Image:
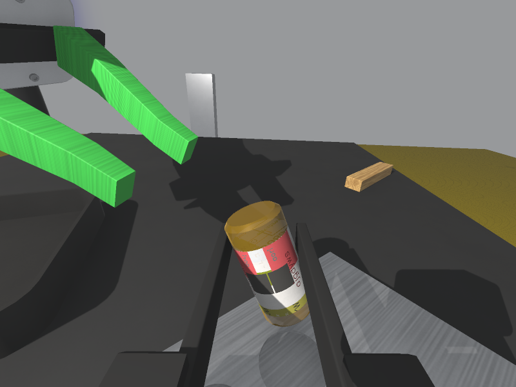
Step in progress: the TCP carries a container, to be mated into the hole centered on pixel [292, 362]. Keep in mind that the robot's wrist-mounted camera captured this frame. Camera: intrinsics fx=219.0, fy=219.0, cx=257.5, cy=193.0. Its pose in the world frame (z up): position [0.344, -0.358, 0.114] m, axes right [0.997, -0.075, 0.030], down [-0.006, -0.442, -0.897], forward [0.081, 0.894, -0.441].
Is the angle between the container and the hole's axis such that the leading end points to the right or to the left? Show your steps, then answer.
Leading end at x=289, y=305
50 mm back along its center line: x=252, y=216
If it were straight, that would be at x=294, y=215
The difference has a component of 42.7 px to the left
At about 2.41 px/mm, that's 42.7 / 2.41 = 17.7 mm
Its rear end leans asin(17.7 / 50) = 21° that way, so its leading end points to the right
=> right
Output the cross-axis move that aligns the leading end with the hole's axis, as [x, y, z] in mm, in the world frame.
[-2.9, -21.5, 1.2]
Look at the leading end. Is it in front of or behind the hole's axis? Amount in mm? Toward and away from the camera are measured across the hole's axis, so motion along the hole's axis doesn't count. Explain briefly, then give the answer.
Leading end at x=289, y=305, hole at x=292, y=362
Gap along the axis ≈ 5.9 mm
Pushed straight in, it lands at x=288, y=314
Its miss has a component of 46.2 px away from the viewer
Scale that way ≈ 2.15 px/mm
Offset = 46.2 / 2.15 = 21.5 mm
=> 21.5 mm behind
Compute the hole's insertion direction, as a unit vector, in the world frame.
[0.04, -0.06, -1.00]
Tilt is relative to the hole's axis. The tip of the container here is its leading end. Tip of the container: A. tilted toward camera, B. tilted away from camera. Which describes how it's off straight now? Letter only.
A
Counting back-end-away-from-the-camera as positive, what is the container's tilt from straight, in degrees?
2 degrees
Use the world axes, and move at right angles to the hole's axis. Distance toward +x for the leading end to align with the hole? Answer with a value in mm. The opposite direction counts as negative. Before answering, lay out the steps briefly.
Move to the right ≈ 3.1 mm, along [0.96, -0.27, 0.05]
Move away from the viewer ≈ -21.5 mm, along [0.27, 0.96, -0.05]
x: 3.1 × 0.96 + -21.5 × 0.27 = -2.8 mm
=> -2.8
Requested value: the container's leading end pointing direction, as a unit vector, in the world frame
[0.37, -0.18, -0.91]
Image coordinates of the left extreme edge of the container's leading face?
x=268, y=308
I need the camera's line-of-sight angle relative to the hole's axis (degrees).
30
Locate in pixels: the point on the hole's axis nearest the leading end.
x=293, y=352
